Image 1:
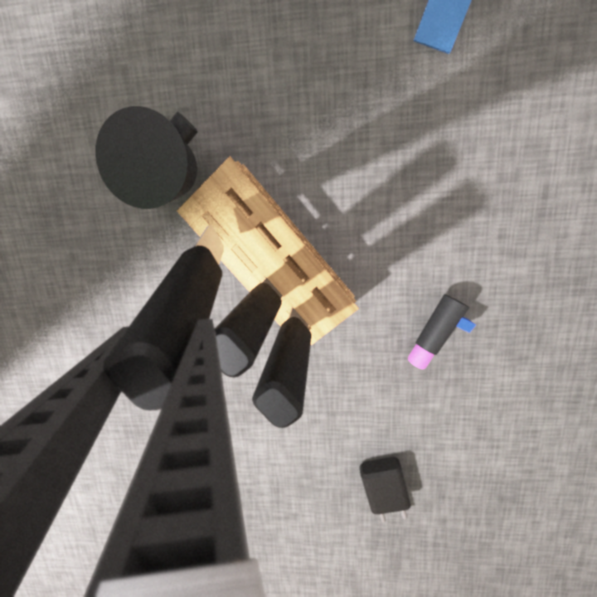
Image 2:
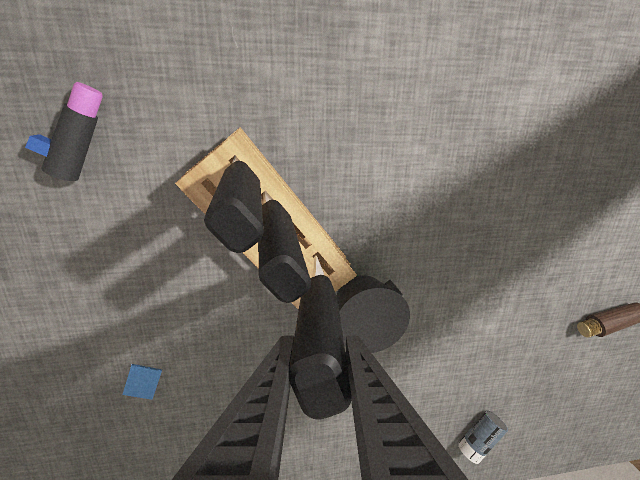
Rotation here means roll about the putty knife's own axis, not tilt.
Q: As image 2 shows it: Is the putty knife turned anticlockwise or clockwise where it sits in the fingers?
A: anticlockwise
